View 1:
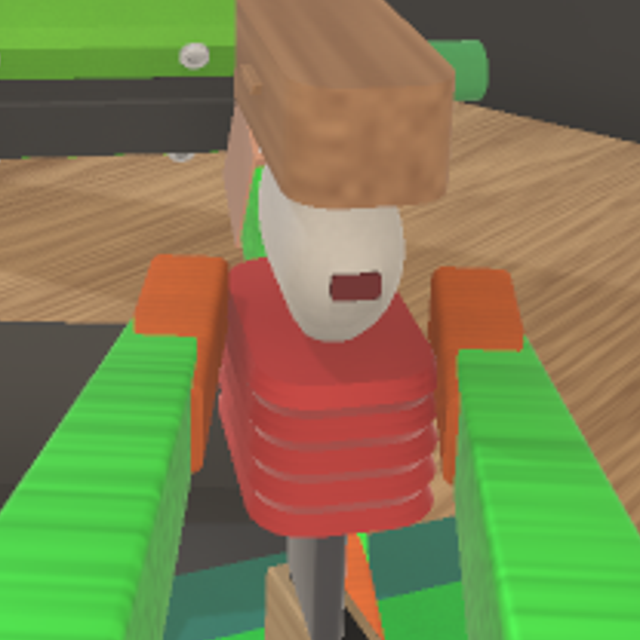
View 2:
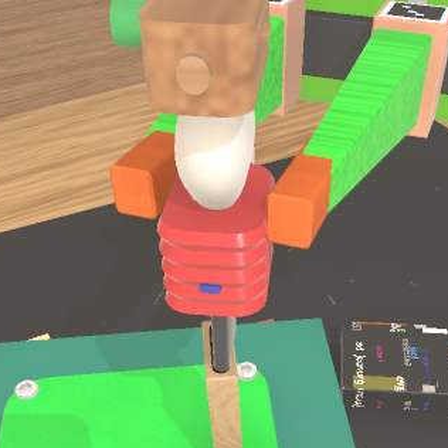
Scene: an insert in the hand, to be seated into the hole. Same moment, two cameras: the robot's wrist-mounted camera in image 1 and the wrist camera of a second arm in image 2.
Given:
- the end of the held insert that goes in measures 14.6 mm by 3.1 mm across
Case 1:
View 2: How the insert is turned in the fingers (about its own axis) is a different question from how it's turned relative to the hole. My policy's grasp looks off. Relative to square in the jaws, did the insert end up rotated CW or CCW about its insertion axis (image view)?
CCW
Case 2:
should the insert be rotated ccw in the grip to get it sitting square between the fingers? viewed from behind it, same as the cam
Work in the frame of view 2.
no
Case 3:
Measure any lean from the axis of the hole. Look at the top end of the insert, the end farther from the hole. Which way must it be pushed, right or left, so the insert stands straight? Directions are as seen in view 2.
Left
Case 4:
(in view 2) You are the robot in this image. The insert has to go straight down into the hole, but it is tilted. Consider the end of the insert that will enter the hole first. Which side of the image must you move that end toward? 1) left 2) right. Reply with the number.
2
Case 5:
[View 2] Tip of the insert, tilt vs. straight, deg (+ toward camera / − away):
3°
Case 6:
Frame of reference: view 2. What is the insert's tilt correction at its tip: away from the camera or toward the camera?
The tip needs 3° away from the camera.
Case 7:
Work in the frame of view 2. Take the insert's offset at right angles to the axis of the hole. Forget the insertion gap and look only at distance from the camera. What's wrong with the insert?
Too close to the camera.
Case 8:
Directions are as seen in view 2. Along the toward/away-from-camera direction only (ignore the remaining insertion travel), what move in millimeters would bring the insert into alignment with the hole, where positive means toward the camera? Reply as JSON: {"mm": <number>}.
{"mm": -1.1}
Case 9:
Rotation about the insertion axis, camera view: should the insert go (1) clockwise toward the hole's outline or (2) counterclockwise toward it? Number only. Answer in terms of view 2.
2
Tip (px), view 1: (313, 601)
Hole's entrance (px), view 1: (328, 609)
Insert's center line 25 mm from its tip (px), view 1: (322, 384)
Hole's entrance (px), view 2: (219, 347)
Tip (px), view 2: (225, 348)
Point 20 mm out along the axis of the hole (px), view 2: (211, 265)
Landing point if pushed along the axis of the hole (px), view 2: (225, 350)
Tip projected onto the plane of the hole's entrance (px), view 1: (313, 605)
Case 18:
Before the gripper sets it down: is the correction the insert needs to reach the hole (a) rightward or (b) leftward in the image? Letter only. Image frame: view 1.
a
